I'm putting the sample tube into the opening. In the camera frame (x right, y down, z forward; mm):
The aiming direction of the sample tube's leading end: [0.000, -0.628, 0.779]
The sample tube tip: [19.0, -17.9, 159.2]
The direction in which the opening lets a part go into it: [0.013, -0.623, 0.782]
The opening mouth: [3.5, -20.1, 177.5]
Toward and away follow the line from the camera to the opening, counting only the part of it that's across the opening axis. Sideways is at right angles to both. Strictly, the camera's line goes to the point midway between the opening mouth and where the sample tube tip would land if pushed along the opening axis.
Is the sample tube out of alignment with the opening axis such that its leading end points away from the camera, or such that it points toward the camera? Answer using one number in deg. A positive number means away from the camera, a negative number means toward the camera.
0
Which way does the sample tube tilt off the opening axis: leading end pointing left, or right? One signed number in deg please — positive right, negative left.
-1
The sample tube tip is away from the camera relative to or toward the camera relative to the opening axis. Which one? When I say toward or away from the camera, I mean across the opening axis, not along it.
Toward
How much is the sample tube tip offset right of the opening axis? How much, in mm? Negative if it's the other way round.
+16.6
